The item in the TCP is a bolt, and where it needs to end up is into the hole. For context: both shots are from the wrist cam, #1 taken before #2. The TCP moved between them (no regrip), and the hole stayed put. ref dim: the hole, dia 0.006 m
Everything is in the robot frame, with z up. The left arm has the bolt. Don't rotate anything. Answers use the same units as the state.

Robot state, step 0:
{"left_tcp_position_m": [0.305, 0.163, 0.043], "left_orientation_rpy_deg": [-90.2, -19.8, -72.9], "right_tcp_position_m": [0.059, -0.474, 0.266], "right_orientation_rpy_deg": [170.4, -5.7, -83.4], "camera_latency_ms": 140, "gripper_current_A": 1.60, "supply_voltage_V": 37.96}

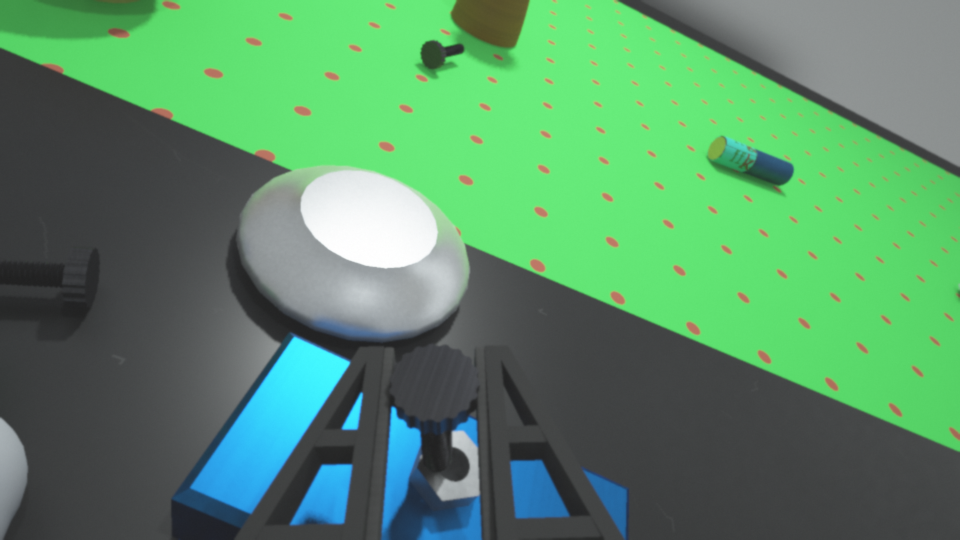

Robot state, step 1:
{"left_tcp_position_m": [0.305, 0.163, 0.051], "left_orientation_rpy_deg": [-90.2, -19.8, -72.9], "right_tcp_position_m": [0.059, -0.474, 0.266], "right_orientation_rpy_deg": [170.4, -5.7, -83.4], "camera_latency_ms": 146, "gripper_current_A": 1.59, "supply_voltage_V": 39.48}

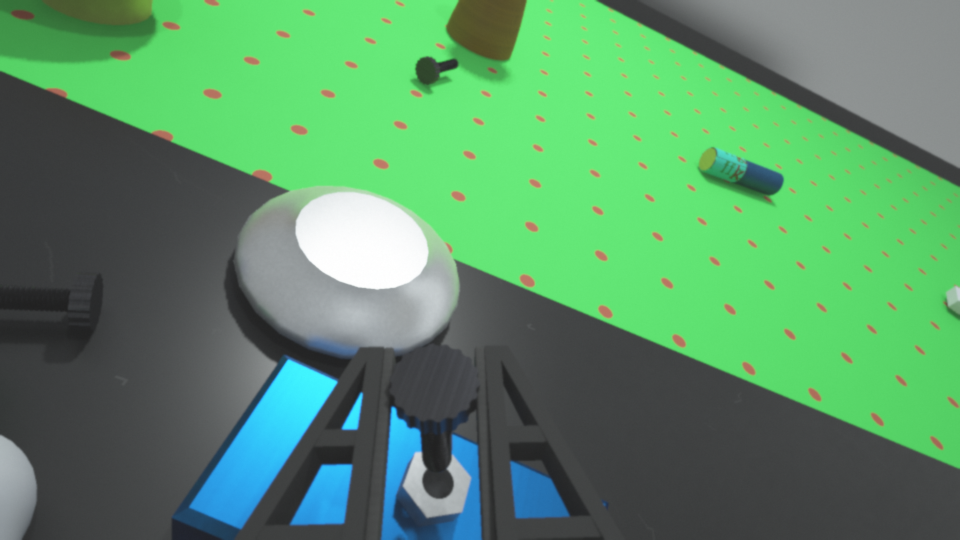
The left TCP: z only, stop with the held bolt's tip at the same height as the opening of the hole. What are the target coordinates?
[0.305, 0.163, 0.042]
